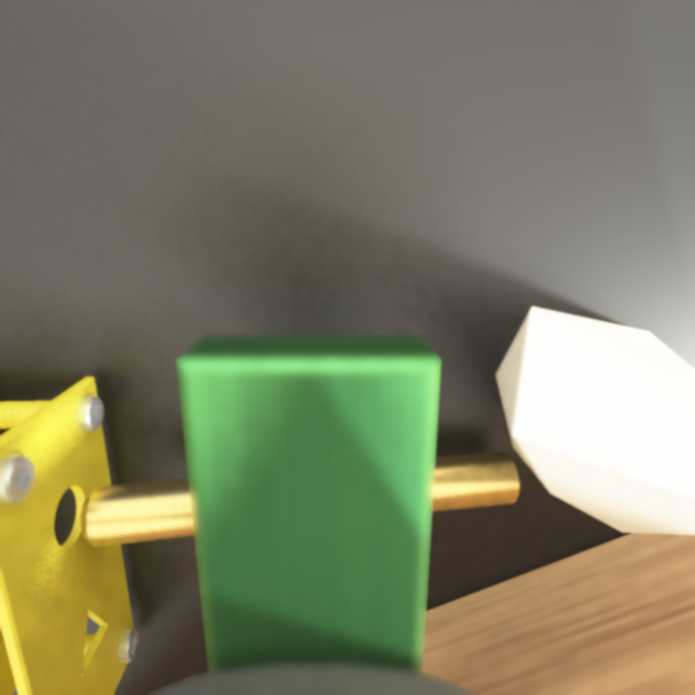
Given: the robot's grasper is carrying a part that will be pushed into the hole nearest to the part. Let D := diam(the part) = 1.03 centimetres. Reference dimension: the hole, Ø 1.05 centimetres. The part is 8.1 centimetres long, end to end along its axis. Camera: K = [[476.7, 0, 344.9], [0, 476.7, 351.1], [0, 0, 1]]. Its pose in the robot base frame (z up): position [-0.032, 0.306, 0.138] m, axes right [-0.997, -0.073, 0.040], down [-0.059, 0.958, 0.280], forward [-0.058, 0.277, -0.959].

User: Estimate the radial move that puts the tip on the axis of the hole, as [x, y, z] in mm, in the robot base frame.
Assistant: [0.0, -0.1, 0.0]
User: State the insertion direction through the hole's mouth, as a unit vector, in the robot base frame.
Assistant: [1.00, 0.08, 0.00]
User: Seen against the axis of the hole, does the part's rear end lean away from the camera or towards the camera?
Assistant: away
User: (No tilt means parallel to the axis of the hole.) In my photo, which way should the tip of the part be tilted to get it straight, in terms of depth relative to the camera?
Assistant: Away from the camera
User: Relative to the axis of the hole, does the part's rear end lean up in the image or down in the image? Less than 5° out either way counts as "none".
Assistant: none
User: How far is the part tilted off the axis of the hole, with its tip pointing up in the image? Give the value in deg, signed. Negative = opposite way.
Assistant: -4
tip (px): (88, 516)
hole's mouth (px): (70, 516)
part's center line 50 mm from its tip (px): (363, 490)
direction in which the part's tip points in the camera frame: [-0.99, 0.05, -0.14]
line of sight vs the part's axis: 70°
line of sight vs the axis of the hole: 63°
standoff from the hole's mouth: 3 mm
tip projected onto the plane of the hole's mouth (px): (70, 516)
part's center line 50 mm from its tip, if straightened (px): (367, 509)
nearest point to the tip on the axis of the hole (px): (88, 515)
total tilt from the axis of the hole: 7°
